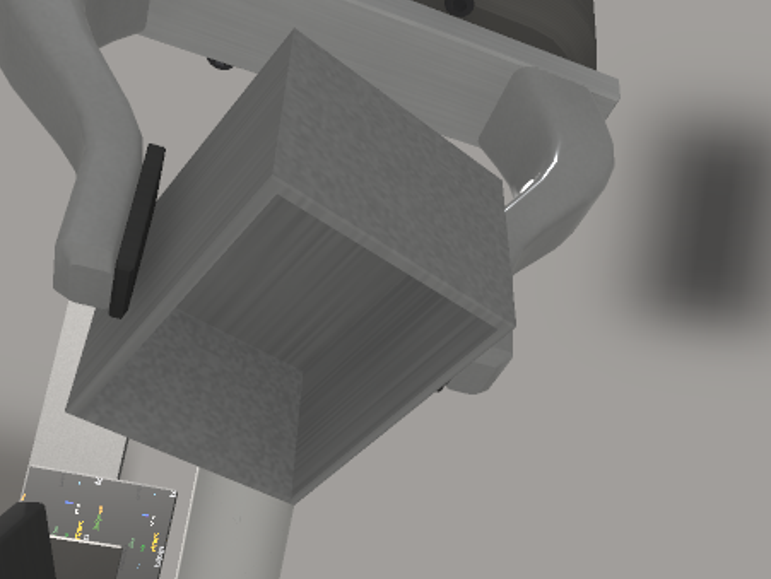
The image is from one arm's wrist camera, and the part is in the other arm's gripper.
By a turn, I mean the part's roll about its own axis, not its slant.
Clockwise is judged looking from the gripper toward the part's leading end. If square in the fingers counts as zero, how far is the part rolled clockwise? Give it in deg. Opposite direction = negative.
-19.7
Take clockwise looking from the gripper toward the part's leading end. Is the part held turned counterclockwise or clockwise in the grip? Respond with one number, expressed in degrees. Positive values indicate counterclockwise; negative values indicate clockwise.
19.7
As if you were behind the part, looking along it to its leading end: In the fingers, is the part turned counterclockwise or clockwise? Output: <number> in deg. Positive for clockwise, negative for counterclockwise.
-19.7
